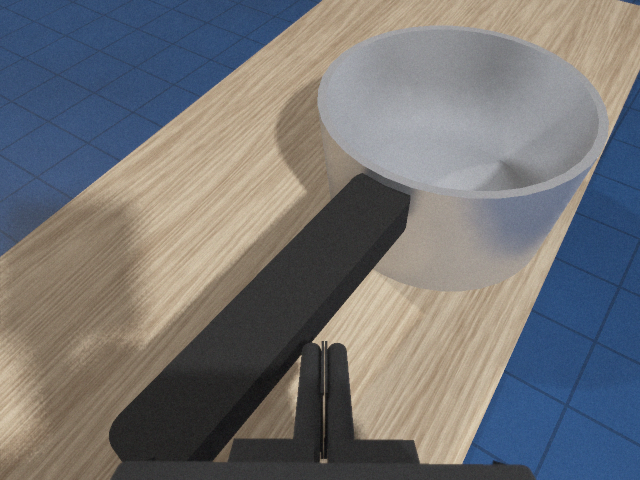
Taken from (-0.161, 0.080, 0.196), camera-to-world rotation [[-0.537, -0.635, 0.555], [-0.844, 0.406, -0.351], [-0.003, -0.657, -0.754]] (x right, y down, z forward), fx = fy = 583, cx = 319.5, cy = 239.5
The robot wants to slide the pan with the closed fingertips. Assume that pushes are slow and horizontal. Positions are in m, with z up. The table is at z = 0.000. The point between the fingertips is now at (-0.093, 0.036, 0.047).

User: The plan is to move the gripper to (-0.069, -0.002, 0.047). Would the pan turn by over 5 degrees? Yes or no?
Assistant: No

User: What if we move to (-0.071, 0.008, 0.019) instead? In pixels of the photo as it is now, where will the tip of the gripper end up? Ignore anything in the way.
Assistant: (355, 322)

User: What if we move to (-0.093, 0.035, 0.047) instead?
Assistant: (324, 368)

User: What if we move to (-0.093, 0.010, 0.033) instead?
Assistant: (390, 351)

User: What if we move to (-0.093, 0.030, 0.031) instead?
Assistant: (339, 386)

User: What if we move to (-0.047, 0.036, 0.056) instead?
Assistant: (244, 243)
